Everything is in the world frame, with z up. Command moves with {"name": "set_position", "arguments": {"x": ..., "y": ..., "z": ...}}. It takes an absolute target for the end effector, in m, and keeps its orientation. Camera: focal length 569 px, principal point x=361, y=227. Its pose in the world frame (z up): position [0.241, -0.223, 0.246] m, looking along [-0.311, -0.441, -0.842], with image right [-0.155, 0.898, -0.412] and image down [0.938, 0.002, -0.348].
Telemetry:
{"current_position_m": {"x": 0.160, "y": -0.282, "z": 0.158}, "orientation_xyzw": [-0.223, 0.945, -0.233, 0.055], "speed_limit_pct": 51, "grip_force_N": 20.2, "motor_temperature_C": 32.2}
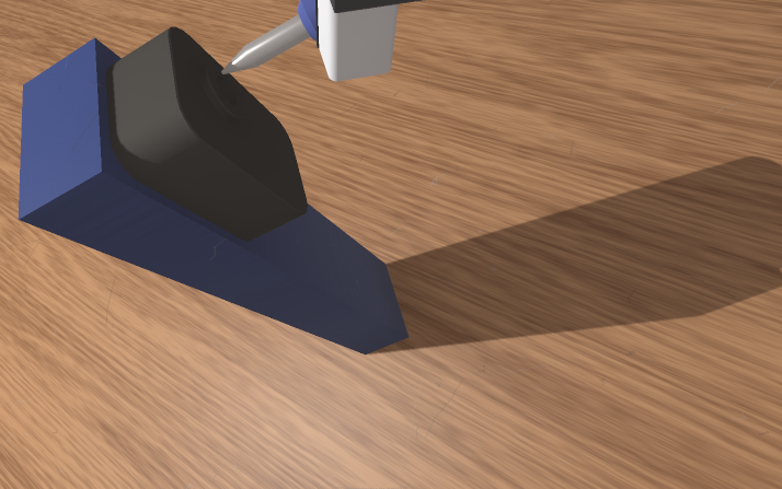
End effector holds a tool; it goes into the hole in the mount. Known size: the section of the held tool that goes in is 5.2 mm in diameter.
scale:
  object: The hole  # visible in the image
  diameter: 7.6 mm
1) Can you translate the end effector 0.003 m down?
{"name": "set_position", "arguments": {"x": 0.160, "y": -0.282, "z": 0.155}}
